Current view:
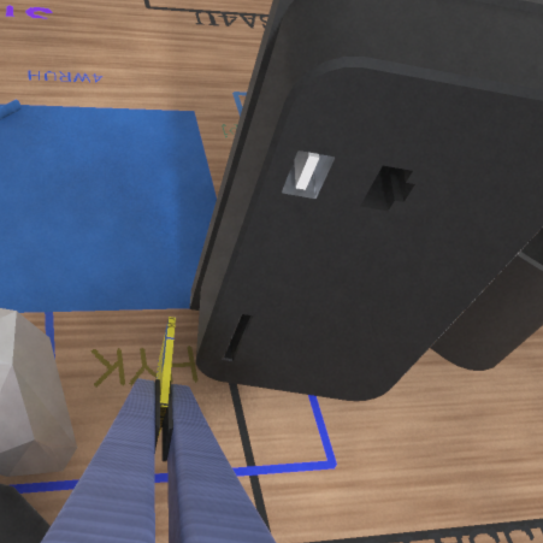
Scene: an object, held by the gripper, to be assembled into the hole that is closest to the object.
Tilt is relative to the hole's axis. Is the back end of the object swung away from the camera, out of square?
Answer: No
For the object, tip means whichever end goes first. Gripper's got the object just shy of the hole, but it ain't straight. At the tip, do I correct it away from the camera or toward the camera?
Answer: Toward
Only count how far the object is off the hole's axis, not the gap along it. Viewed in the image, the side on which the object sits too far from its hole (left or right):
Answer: Left
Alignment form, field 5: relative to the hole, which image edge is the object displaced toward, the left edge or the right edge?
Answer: Left edge
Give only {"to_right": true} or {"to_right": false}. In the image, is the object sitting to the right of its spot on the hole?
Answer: {"to_right": false}
